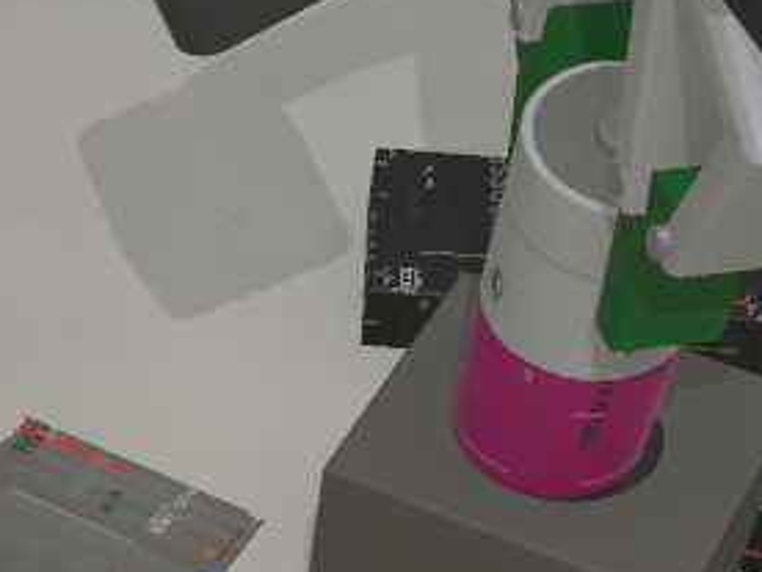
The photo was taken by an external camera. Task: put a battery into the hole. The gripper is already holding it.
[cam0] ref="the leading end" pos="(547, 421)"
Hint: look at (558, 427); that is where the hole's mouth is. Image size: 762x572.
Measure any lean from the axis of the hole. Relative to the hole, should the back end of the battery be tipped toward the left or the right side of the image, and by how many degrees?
Toward the left side, 2 degrees
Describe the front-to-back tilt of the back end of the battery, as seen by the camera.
Leaning toward the camera
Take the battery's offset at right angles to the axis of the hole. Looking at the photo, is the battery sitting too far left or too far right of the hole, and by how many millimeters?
Too far left, 1.9 mm
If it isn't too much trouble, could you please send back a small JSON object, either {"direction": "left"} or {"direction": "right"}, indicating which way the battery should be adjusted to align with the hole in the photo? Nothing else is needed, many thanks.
{"direction": "right"}
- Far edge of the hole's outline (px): (574, 360)
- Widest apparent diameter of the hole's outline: 212 px
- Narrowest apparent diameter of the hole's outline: 142 px
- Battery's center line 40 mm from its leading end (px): (601, 244)
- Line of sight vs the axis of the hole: 49°
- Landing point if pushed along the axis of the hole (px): (546, 428)
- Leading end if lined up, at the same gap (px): (560, 419)
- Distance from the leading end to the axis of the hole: 2.1 mm
